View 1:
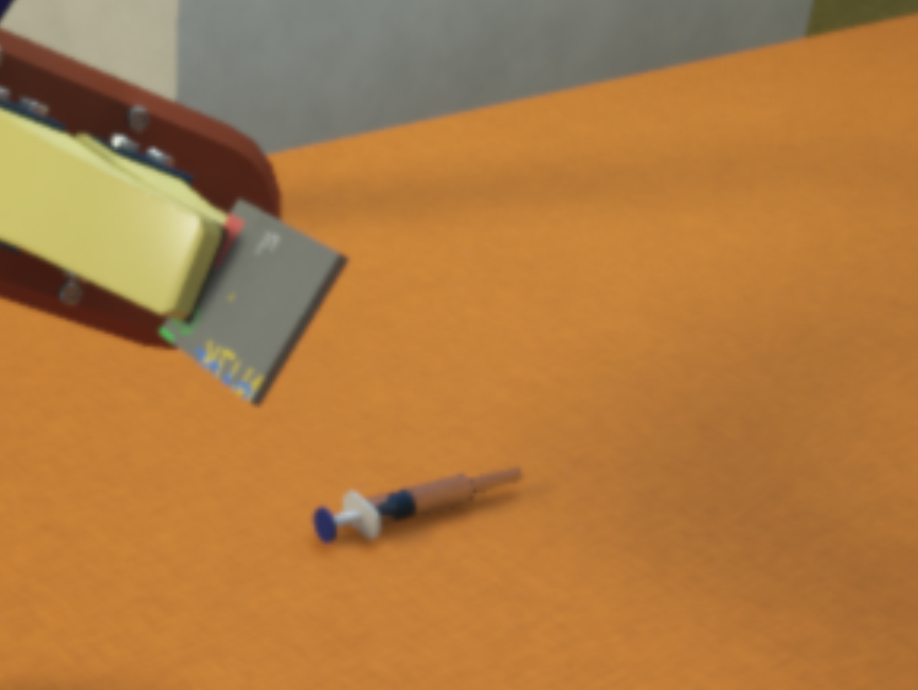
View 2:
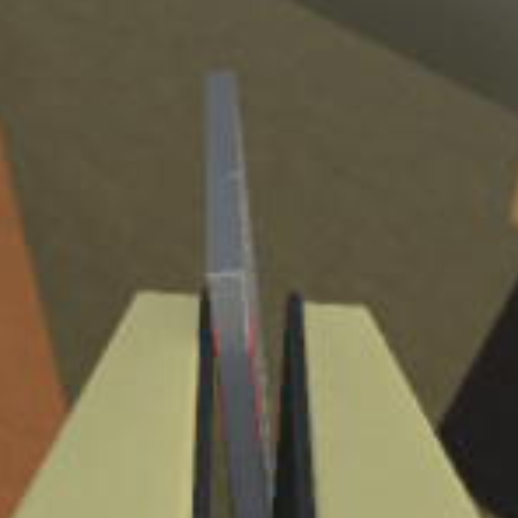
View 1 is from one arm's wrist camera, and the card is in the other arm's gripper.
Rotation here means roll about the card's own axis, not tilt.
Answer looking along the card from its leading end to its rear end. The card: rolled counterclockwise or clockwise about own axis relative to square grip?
clockwise
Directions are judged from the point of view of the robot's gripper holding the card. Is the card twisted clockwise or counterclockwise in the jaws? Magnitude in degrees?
counterclockwise, 9.0°
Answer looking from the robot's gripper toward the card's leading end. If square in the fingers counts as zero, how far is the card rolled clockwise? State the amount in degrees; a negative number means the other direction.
-9.0
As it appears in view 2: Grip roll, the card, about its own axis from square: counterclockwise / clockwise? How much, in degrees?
counterclockwise, 9.0°
